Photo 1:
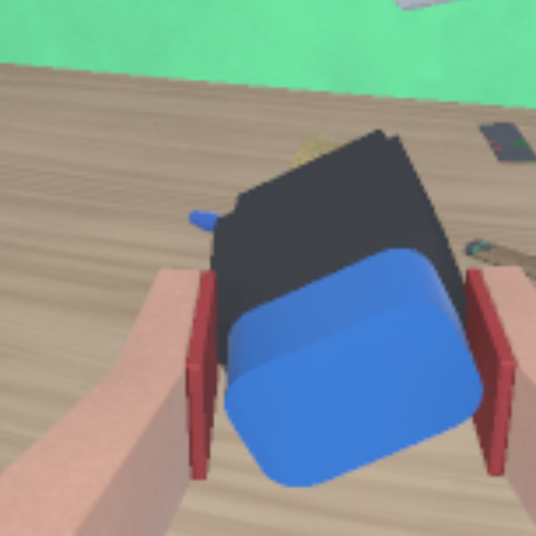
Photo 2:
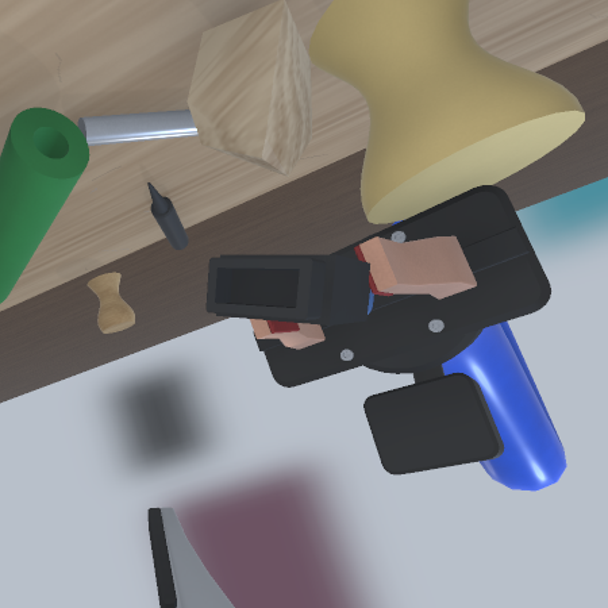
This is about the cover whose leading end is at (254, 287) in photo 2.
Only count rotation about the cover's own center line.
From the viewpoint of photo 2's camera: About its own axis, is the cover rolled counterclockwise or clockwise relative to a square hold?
clockwise
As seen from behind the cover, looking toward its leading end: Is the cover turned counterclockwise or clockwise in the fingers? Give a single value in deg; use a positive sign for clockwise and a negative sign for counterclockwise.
-26
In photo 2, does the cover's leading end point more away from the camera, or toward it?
toward
